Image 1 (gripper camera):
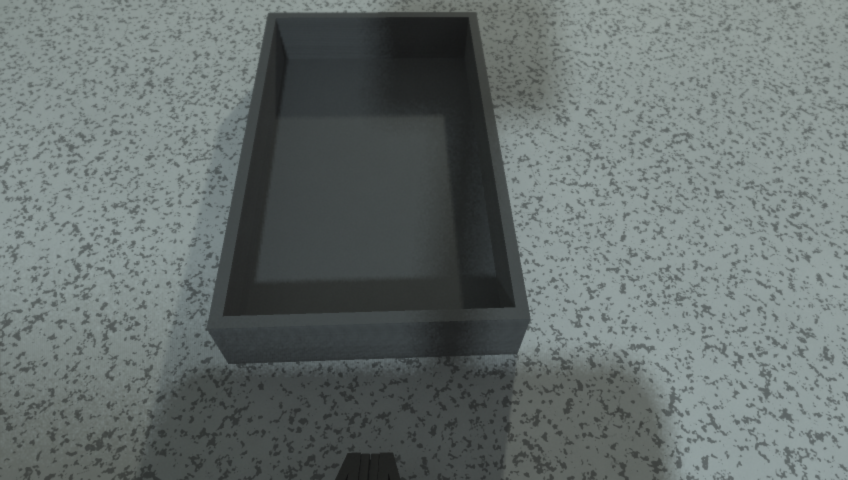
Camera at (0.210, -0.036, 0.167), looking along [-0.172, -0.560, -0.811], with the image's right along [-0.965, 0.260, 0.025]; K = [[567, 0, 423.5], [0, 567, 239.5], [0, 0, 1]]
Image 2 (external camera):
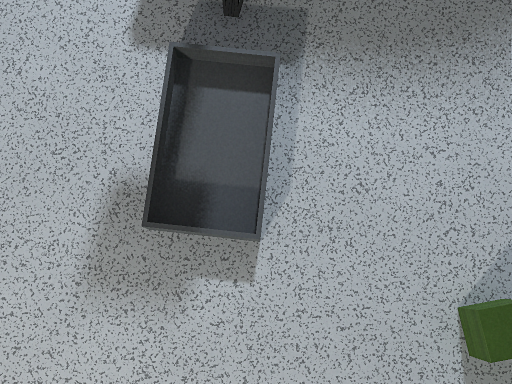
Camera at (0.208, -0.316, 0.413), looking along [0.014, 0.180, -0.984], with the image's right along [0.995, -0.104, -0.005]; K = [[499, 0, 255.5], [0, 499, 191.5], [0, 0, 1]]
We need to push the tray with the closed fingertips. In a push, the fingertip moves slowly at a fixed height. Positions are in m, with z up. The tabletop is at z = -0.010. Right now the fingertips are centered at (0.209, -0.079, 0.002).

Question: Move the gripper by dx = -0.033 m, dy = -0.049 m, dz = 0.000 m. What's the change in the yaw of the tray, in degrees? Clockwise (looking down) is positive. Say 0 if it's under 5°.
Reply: -6
